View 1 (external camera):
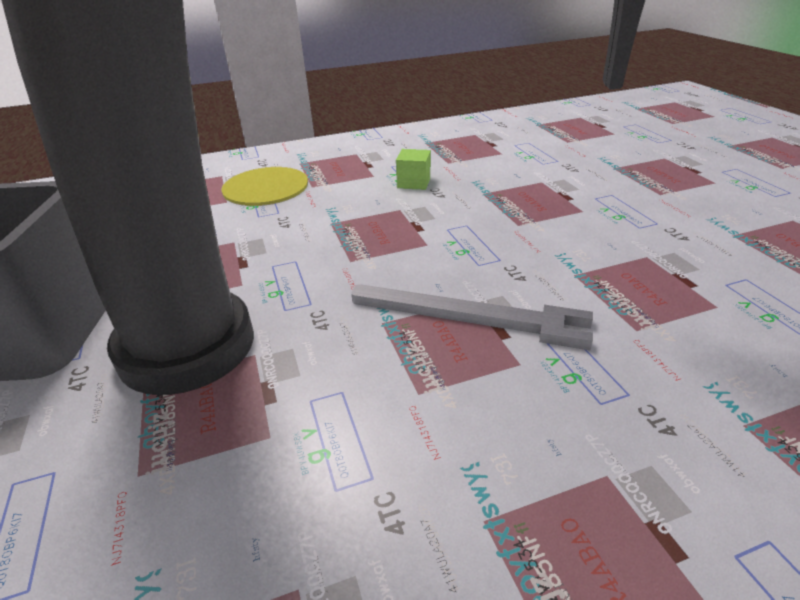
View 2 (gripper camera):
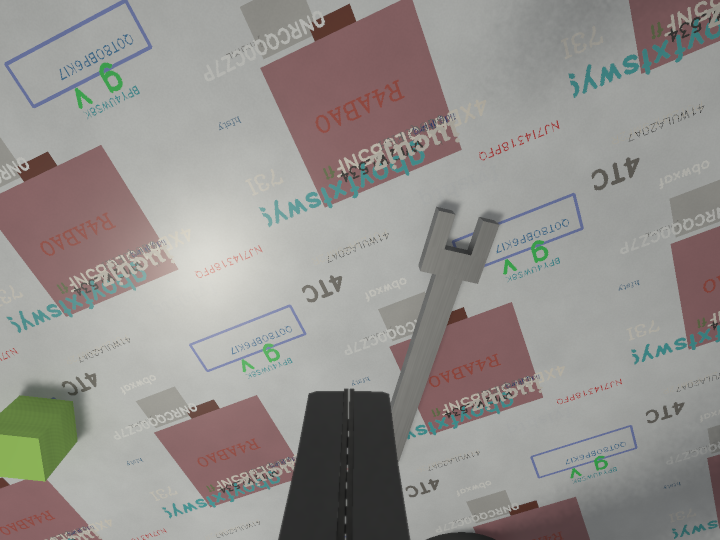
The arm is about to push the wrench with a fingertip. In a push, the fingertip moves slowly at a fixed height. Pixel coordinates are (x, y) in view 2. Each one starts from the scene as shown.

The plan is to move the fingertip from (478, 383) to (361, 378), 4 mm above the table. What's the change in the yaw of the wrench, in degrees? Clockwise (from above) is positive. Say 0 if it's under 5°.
29

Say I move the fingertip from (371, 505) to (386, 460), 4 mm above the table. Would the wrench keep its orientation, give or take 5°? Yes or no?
Yes

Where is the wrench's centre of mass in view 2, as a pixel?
(423, 346)

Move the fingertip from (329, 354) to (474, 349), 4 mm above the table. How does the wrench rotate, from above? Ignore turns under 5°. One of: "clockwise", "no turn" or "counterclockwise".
counterclockwise

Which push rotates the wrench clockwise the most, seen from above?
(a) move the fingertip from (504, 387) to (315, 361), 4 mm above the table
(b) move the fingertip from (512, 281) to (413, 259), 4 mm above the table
(a)

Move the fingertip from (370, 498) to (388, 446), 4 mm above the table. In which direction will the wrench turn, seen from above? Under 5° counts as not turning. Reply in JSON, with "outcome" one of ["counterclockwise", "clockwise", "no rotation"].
{"outcome": "no rotation"}

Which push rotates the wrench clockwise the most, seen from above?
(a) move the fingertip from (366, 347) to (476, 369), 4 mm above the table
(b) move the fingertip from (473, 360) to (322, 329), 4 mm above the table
(b)

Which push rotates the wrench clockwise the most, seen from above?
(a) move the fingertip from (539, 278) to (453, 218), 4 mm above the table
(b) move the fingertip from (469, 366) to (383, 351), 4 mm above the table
(b)
